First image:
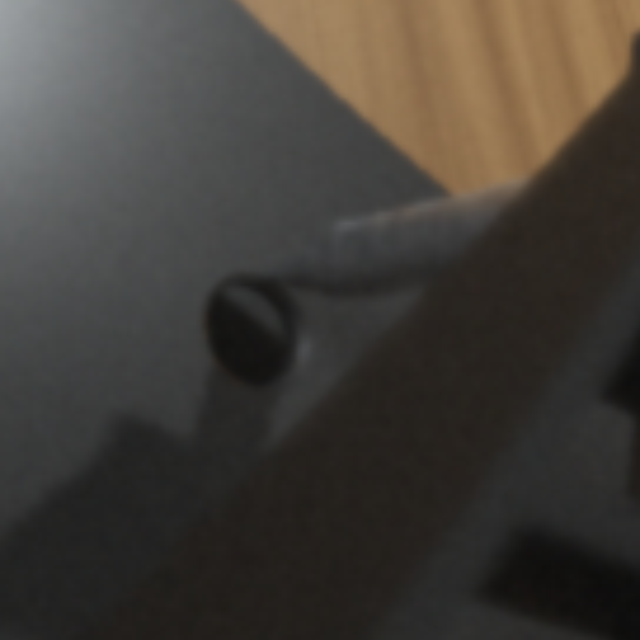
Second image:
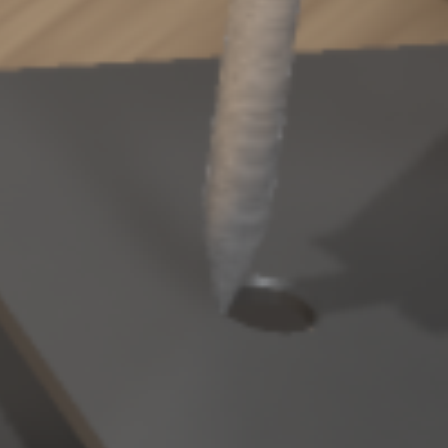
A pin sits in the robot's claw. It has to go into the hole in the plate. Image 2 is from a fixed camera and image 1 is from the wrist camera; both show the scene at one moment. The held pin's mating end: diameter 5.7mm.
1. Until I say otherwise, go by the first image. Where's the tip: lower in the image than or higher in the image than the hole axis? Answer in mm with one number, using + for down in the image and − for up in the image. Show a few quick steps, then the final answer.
Tip at (273, 276), hole at (257, 333)
Gap along the axis ≈ 0.2 mm
Pushed straight in, it lands at (272, 277)
Its miss has a component of 51.0 px up in the image
Scale that way ≈ 13.35 px/mm
Offset = 51.0 / 13.35 = 3.8 mm
Answer: -3.8
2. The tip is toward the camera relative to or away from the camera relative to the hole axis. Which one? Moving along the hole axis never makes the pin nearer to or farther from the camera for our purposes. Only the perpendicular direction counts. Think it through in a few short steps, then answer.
The first image: tip at (273, 276), hole at (257, 333)
The second image: tip at (222, 311), hole at (269, 304)
Let g be the gap along the axis, d the offset away from the first image's camera, and s the offset downward in the first image
s ≈ -3.8 mm
In the first image it looks 2.5 mm out along the axis: 0.57 g + 0.82 d + 0.03 s = 2.5
In the second image it looks -1.4 mm out along the axis: 0.87 g + 0.1 d + 0.48 s = -1.4
Solving: g = 0.1 mm, d = 3.1 mm
Answer: away
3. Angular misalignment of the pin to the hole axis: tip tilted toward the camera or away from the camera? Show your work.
Tip at (273, 276)
10 mm back along its center line: (362, 259)
If it were straight, that would be at (352, 253)
The difference has a component of 7.9 px away from the camera
At about 10.78 px/mm, that's 7.9 / 10.78 = 0.7 mm
Its tail end leans asin(0.7 / 10) = 4° that way, so its tip points toward the camera
Answer: toward
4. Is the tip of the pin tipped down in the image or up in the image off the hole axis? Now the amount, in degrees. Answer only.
4° up
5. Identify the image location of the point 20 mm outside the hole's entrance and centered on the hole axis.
(430, 289)
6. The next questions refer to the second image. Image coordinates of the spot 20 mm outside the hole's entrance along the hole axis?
(312, 103)
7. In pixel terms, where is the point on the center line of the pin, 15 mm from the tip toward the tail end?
(243, 154)
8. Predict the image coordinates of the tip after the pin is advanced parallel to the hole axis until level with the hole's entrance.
(221, 313)
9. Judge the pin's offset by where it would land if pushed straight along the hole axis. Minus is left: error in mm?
-3.8 mm
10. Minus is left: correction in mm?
3.8 mm
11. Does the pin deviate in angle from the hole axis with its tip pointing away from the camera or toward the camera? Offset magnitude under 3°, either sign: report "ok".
toward
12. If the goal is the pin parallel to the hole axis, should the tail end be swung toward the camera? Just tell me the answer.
yes
